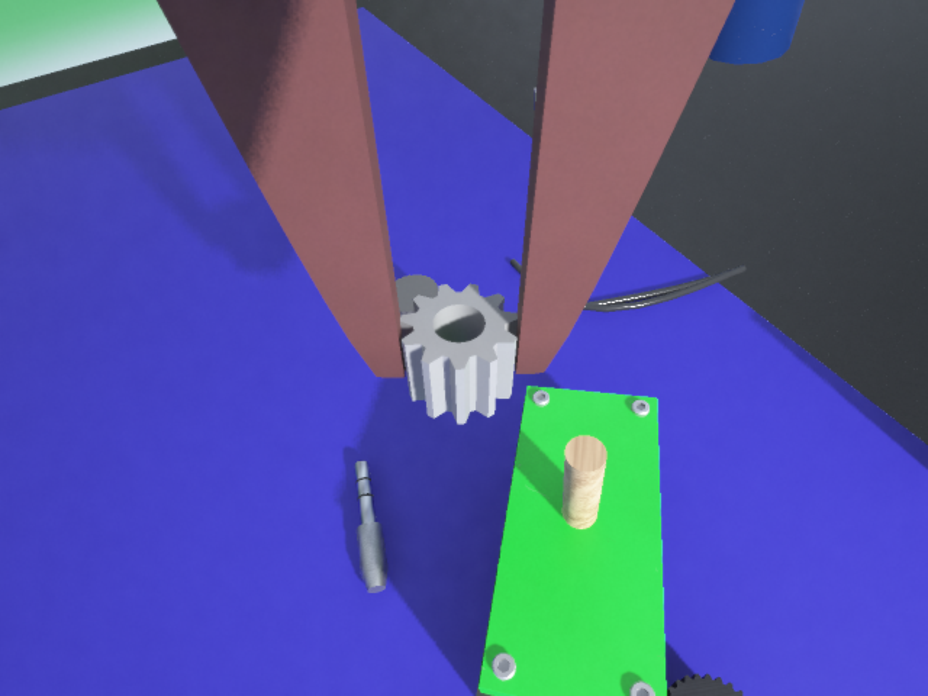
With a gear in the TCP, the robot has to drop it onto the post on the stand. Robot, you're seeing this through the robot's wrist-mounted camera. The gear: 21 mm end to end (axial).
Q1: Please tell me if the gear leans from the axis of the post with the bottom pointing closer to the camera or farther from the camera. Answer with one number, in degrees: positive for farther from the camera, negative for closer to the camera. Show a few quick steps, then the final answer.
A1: If it were straight, the gear would be seen about 38° from end-on
It's seen about 38° from end-on
Its back end leans 38 - 38 = 0°
Final answer: 0
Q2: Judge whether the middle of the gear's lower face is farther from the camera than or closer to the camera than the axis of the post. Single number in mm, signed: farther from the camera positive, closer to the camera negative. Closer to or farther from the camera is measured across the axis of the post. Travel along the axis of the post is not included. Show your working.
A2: Bottom at x=460, y=379, post at x=585, y=453
Gap along the axis ≈ 10.1 mm
Pushed straight on, it lands at x=465, y=401
Its miss has a component of 57.7 px farther from the camera
Scale that way ≈ 3.33 px/mm
Offset = 57.7 / 3.33 = 17.3 mm
Final answer: 17.3
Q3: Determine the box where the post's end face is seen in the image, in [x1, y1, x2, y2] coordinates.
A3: [564, 435, 606, 471]
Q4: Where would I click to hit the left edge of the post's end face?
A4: x=565, y=454
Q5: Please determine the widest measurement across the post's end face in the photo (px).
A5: 42
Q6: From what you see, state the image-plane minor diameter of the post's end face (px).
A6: 36
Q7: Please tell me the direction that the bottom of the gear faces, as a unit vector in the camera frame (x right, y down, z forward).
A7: [0.01, 0.66, 0.75]
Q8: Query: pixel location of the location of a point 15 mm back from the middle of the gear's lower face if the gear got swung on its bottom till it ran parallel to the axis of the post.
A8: x=452, y=340
